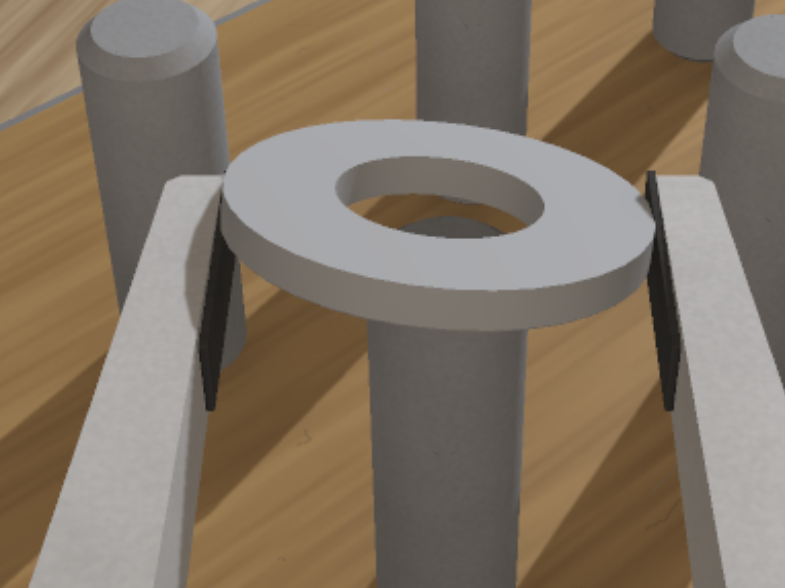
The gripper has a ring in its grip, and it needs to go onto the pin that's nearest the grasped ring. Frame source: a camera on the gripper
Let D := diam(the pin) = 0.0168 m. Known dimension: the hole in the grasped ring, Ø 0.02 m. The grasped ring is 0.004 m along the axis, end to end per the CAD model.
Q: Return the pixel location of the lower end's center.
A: (435, 234)
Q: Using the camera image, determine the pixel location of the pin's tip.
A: (447, 258)
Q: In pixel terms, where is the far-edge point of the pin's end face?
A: (447, 215)
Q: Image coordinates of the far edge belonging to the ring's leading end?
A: (430, 157)
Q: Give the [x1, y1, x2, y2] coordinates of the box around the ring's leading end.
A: [220, 155, 649, 333]
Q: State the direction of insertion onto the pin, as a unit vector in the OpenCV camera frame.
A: [0.00, 0.78, 0.62]
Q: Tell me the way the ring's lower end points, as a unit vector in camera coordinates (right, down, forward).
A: [-0.10, 0.94, 0.33]
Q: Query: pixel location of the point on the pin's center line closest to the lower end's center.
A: (448, 198)
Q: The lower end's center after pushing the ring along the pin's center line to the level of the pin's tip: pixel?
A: (435, 294)
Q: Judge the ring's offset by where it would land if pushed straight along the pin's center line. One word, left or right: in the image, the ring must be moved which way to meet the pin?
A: right
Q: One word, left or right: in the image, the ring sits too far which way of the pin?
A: left
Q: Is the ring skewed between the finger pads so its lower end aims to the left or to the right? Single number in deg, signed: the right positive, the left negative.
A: -6
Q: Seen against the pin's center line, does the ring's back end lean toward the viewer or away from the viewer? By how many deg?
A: Away, 19°
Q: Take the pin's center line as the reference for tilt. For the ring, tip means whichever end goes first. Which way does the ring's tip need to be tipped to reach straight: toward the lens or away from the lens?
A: Away from the lens, by 19°.
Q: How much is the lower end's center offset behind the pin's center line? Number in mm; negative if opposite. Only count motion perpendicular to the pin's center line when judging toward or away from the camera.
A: -5.2
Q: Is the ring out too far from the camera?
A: No
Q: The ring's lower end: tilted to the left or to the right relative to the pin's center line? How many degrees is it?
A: Left, 6°
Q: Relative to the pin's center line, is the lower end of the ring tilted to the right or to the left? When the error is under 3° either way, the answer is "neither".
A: Left
